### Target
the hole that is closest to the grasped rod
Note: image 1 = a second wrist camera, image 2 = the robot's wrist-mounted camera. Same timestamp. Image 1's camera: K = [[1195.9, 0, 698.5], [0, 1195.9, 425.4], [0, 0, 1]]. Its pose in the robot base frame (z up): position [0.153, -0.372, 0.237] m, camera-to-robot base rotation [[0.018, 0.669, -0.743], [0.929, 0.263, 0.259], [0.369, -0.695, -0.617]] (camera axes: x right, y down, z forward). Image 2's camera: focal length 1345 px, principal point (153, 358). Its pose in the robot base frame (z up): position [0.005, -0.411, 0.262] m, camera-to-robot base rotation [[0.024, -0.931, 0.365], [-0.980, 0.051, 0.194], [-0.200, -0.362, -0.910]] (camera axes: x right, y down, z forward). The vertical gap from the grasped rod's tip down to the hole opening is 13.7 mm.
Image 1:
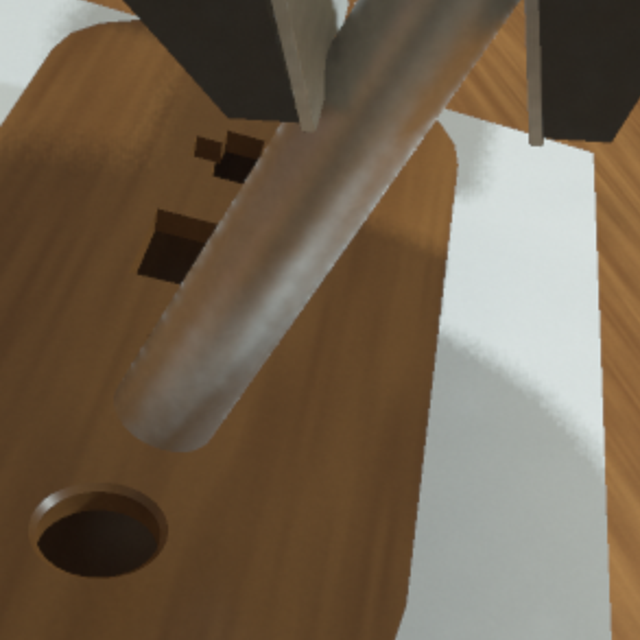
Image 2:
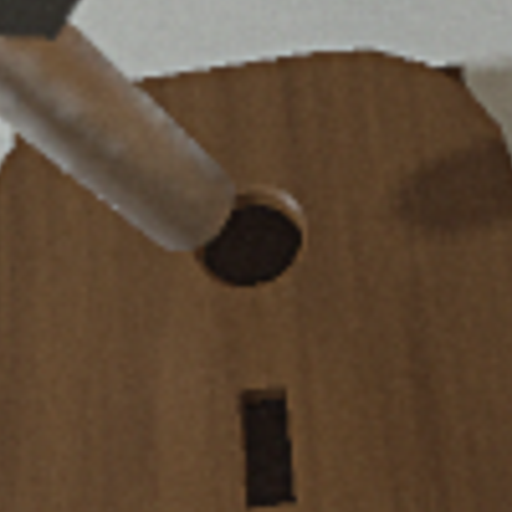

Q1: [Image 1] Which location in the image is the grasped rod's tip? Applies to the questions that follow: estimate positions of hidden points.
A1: (161, 418)

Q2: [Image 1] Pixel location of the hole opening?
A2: (99, 529)

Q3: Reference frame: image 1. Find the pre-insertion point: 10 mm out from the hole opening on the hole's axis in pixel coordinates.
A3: (106, 461)

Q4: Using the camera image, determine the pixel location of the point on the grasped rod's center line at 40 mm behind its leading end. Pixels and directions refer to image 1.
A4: (364, 111)

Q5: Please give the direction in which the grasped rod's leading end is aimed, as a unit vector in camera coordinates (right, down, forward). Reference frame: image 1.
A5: [-0.63, 0.61, 0.49]

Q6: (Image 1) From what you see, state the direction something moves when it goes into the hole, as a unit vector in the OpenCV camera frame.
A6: [-0.37, 0.70, 0.62]

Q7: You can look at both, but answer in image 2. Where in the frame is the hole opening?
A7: (249, 236)

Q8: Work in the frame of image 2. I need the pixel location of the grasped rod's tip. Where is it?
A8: (194, 209)

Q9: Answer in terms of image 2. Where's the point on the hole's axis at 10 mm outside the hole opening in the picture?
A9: (235, 191)

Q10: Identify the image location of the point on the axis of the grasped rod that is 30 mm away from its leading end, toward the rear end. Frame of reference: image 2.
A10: (20, 57)

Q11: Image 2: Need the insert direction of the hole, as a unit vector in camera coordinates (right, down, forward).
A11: [0.20, 0.36, 0.91]

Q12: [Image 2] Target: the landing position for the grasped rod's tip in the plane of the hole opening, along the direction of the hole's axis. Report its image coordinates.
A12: (216, 269)

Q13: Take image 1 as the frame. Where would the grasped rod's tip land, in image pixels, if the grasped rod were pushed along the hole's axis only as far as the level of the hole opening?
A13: (148, 511)

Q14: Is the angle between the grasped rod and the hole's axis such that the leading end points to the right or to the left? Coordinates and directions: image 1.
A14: Left

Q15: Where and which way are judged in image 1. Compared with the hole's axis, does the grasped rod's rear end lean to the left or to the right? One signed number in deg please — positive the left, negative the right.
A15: -17

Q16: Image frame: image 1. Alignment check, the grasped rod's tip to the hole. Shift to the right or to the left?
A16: Left

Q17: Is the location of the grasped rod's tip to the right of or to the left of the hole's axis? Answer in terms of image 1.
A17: Right

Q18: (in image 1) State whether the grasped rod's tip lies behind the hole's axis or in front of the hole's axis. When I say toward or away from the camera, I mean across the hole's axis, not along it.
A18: Behind

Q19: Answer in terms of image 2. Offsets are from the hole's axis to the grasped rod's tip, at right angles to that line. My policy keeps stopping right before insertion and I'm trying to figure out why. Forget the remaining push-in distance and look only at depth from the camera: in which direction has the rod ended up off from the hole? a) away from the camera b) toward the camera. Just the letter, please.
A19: b

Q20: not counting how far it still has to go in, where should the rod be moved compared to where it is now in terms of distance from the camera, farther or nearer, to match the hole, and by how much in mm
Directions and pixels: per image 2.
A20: farther, 2.4 mm
